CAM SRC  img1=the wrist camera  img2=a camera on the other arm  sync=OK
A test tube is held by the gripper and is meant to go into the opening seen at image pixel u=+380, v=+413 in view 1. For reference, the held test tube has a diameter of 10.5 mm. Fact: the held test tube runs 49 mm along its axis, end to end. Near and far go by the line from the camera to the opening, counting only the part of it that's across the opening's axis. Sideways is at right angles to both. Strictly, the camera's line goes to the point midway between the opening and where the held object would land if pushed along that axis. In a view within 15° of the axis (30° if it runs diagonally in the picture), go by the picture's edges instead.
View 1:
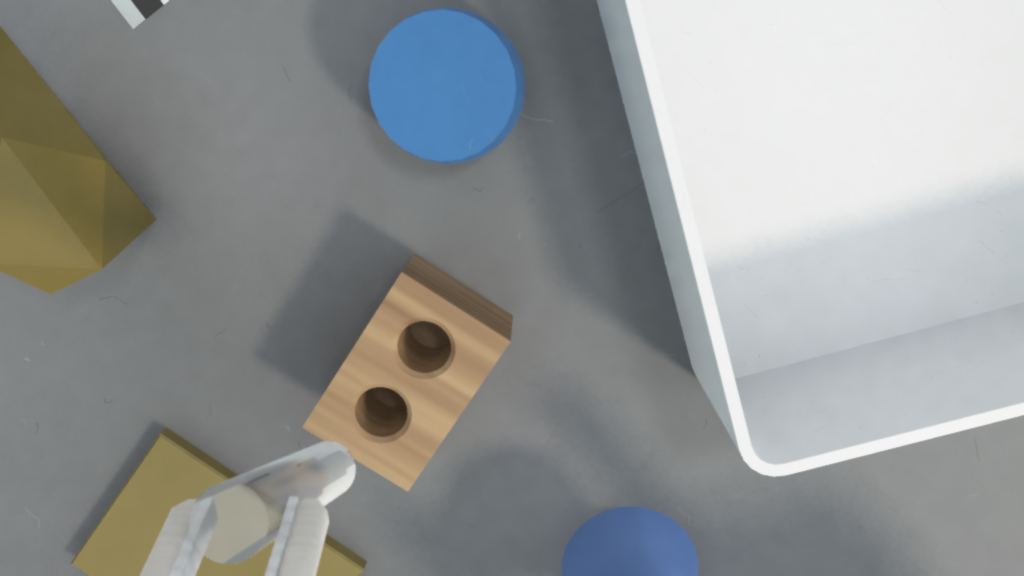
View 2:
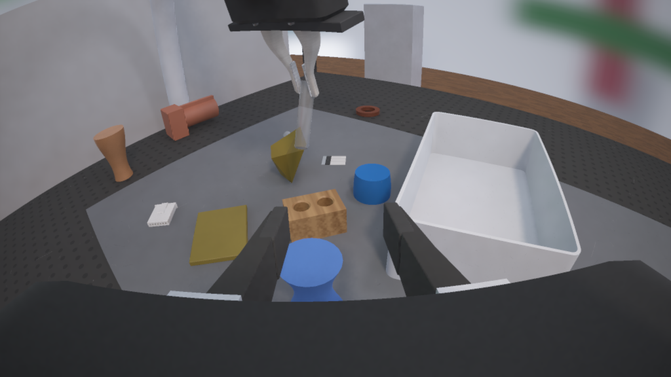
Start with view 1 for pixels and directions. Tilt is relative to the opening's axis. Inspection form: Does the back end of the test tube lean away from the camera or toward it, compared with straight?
The back end leans 14° toward the camera.
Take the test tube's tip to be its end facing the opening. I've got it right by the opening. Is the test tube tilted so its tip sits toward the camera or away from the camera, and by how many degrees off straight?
Tip away from the camera, 14°
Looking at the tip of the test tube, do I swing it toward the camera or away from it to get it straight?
Toward
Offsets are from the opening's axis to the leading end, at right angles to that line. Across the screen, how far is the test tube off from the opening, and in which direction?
4 mm to the left
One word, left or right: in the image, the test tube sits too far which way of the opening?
left
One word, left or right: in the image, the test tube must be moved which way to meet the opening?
right
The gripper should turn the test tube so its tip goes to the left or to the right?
So the tip goes to the left.
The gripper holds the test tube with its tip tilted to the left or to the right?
The tip is tilted to the right.
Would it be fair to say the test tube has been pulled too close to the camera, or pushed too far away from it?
pulled
